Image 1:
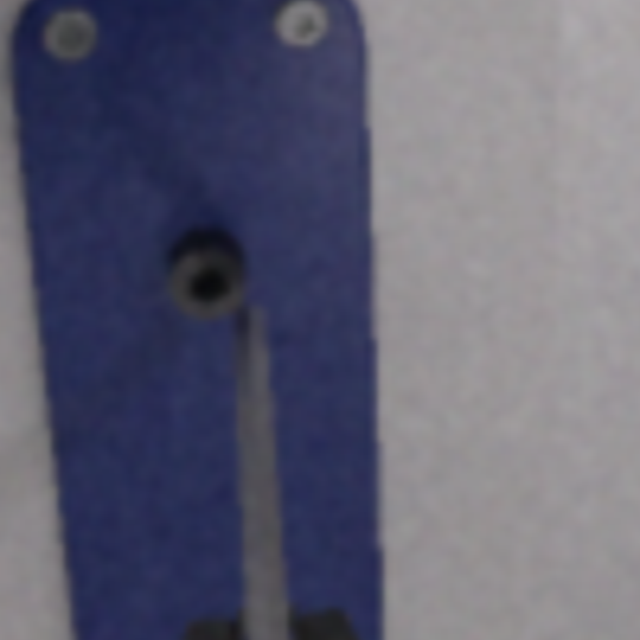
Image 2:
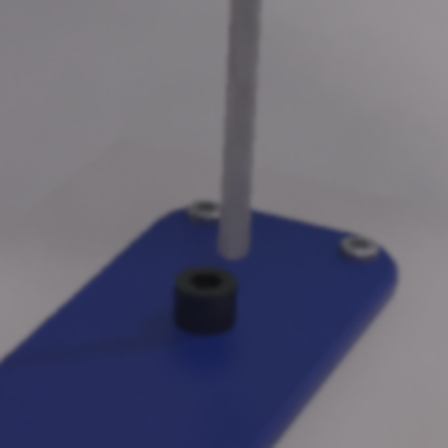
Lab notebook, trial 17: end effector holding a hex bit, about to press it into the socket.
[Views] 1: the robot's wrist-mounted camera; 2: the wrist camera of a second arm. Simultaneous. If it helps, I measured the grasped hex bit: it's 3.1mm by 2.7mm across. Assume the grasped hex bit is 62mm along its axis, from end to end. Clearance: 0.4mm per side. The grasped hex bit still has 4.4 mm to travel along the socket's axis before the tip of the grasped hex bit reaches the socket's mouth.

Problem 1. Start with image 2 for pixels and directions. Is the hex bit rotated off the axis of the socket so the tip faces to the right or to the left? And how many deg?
0 deg
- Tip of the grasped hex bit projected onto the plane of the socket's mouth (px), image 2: x=231, y=291
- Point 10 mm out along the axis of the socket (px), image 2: x=209, y=195
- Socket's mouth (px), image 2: x=206, y=280
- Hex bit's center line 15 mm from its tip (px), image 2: x=239, y=121
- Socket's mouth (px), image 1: x=208, y=285
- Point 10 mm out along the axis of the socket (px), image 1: x=210, y=344
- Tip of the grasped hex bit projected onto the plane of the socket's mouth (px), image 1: x=246, y=290
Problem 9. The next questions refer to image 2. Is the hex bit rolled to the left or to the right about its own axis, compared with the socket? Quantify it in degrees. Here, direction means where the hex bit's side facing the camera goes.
Can't tell exactly from this view: probably between 29 deg left and 14 deg right. I'd look again from closer, or from another side.
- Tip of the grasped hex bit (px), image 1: x=248, y=315
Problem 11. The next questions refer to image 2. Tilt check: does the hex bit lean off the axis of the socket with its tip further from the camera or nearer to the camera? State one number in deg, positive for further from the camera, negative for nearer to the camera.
0
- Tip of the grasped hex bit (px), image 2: x=233, y=253
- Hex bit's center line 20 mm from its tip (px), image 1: x=256, y=446
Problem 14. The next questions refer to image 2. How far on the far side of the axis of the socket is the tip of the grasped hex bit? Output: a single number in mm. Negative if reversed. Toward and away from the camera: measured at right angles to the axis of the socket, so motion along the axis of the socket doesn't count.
-1.9
